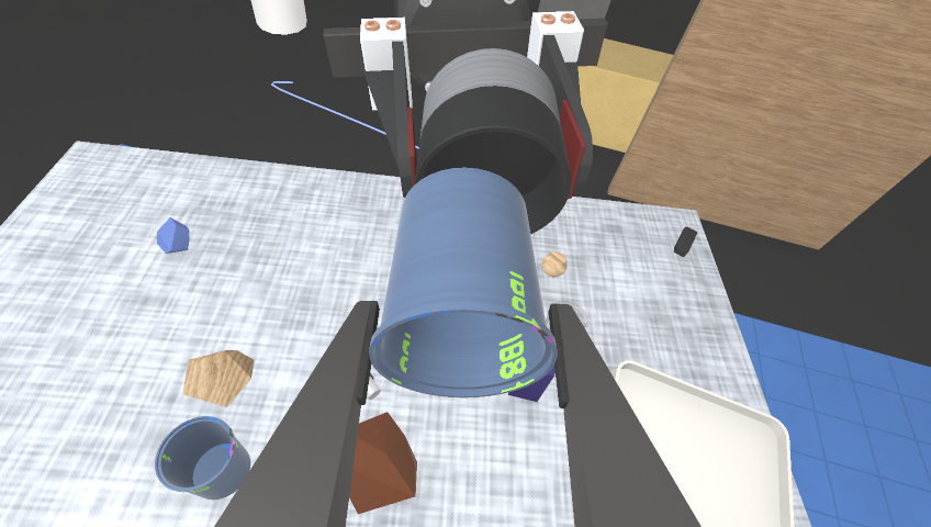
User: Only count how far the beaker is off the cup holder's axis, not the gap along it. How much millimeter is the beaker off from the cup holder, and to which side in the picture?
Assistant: 8.7 mm to the left

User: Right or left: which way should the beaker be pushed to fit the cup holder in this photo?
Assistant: It should be pushed to the right.
